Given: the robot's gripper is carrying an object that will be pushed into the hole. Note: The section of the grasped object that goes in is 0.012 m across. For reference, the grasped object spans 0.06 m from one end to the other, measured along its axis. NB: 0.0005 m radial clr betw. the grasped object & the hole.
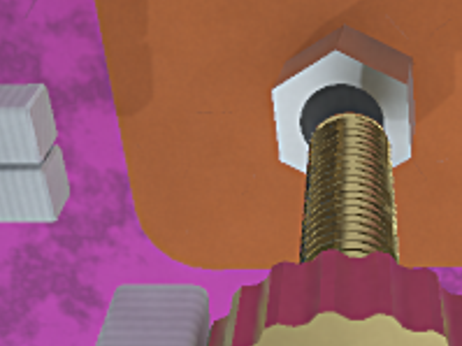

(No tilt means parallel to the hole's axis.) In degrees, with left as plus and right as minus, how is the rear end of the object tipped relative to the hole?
-6°
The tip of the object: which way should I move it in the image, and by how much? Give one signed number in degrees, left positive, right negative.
-6°
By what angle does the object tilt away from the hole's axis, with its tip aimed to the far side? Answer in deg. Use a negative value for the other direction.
0
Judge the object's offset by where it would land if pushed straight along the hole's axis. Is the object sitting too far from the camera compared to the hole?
No
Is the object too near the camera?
Yes
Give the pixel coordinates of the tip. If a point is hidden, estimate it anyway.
[349, 149]
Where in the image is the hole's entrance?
[342, 124]
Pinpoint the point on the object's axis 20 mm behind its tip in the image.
[349, 219]
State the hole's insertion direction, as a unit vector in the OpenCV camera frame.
[0.11, -0.46, 0.88]
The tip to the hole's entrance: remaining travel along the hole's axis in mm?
11.1 mm
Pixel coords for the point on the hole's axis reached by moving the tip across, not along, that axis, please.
[333, 154]
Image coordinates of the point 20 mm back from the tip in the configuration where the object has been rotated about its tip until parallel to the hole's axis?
[332, 214]
